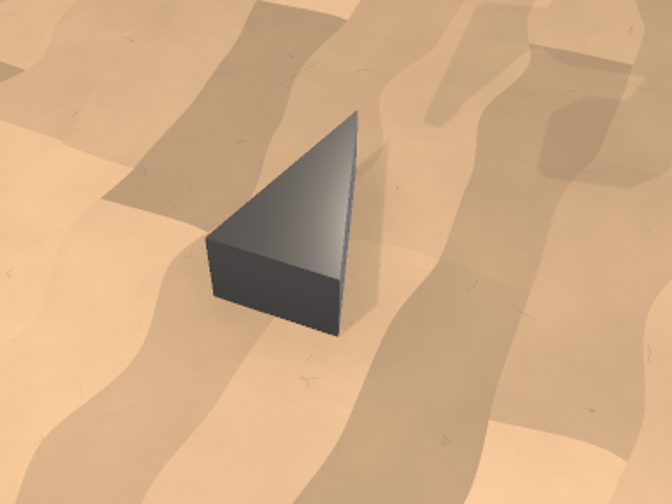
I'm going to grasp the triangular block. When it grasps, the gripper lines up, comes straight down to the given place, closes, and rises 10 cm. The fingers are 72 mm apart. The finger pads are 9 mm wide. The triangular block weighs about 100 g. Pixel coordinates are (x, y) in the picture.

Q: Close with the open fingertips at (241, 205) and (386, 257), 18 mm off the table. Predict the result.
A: It's held firmly, and lifts cleanly.
